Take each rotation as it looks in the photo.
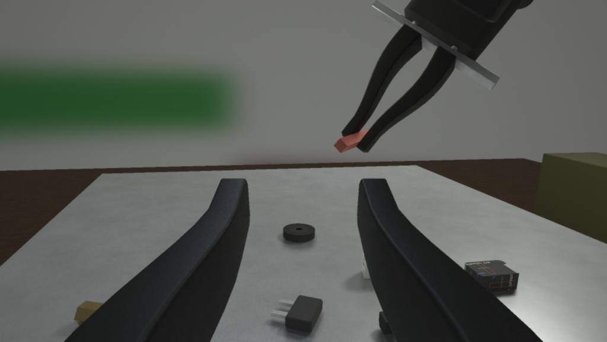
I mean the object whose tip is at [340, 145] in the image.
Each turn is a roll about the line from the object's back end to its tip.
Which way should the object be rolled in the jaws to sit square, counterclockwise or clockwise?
counterclockwise
